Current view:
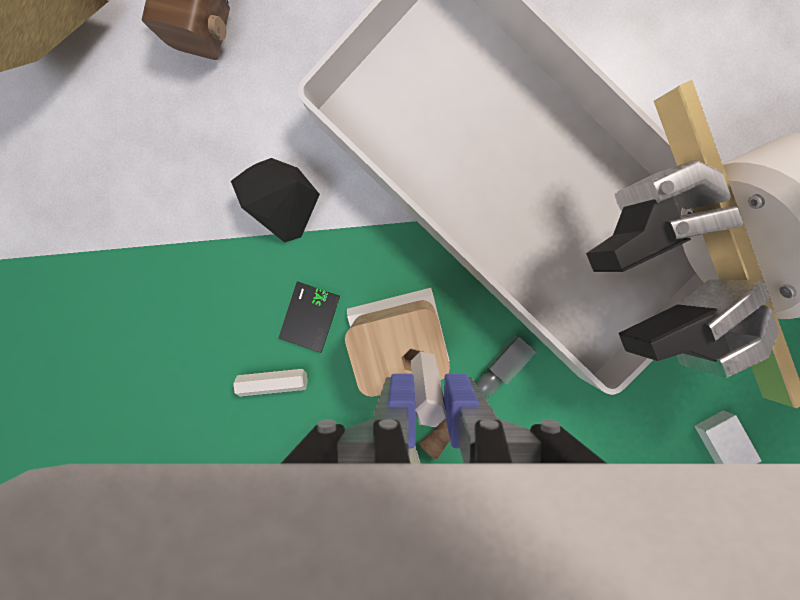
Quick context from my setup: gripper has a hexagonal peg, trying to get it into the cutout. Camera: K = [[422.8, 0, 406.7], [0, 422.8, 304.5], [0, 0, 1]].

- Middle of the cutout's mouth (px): (413, 361)
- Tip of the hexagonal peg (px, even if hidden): (424, 362)
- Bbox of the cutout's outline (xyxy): [401, 349, 425, 372]
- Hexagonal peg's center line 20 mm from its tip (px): (427, 388)
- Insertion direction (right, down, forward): [0.00, -0.16, 0.99]
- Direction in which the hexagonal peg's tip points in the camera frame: [-0.03, -0.34, 0.94]
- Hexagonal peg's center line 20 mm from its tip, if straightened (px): (426, 378)
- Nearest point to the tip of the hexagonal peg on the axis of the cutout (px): (414, 376)
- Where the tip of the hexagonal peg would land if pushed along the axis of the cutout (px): (422, 348)

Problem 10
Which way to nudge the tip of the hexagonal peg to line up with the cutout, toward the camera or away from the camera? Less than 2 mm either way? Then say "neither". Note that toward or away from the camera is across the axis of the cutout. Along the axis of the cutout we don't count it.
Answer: Away

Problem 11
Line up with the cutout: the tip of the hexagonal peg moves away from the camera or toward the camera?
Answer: Away

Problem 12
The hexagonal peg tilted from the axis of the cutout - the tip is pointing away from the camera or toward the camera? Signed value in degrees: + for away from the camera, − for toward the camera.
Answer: -11

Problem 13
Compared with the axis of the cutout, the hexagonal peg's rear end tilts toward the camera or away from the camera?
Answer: Away
